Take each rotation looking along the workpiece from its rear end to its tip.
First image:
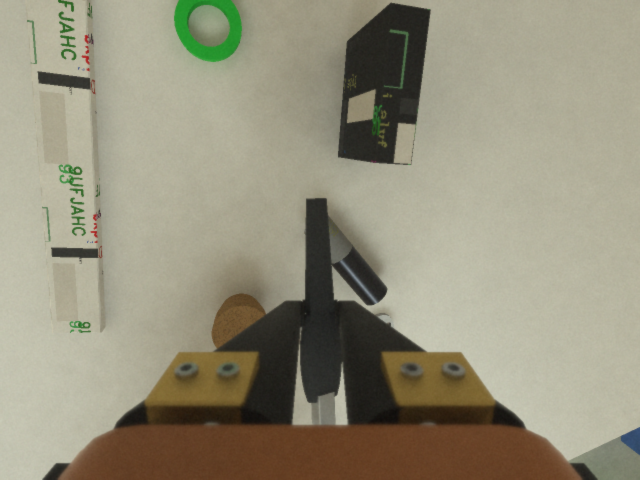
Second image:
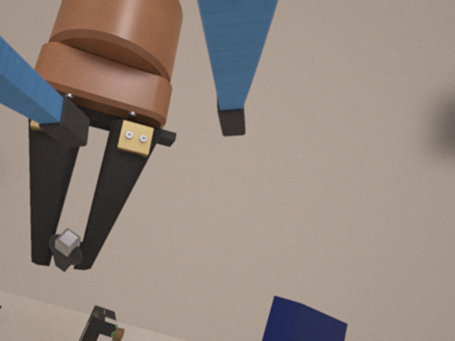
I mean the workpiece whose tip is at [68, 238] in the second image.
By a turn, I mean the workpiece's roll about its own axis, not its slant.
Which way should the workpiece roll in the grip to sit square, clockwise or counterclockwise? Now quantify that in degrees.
28° clockwise

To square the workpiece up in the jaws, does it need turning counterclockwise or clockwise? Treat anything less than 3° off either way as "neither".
clockwise
